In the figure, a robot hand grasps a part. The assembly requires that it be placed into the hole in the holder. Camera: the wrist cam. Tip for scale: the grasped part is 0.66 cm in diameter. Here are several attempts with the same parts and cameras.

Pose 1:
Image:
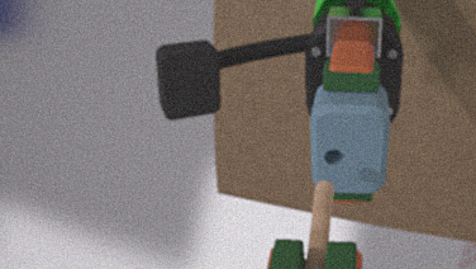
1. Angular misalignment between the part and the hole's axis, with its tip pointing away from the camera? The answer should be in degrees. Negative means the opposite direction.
0

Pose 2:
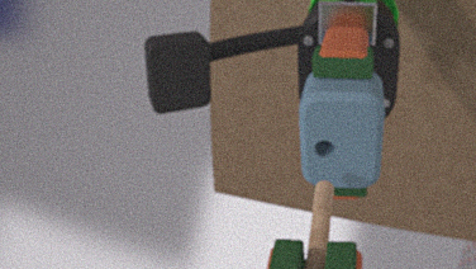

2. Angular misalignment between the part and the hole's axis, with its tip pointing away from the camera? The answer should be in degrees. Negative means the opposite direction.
0

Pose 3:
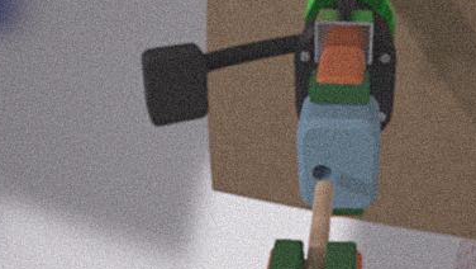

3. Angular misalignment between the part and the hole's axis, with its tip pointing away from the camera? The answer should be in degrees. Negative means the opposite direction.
1

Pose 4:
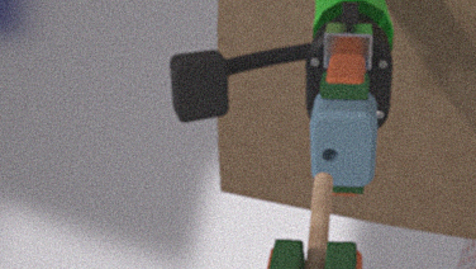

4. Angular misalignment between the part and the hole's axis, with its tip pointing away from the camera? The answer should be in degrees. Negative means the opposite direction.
-7

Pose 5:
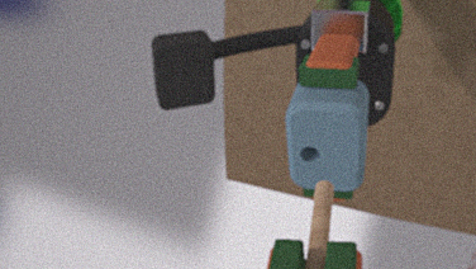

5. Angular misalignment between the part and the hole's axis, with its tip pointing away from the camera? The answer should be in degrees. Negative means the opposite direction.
2

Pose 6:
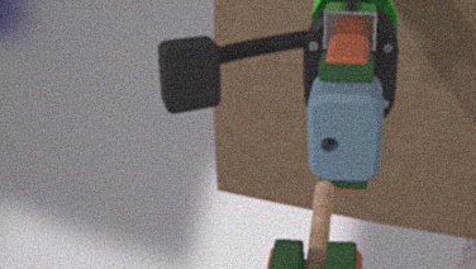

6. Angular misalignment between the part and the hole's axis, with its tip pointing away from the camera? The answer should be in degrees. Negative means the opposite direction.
0

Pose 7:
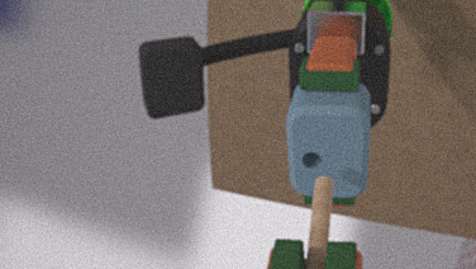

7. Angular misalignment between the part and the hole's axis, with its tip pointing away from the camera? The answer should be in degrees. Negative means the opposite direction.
-3

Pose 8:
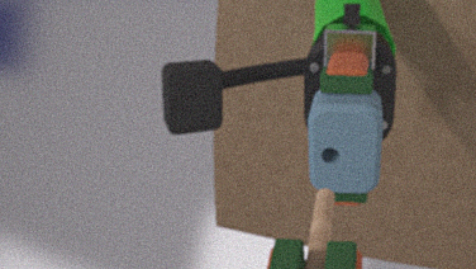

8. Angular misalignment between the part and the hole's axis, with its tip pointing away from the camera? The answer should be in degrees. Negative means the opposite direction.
0
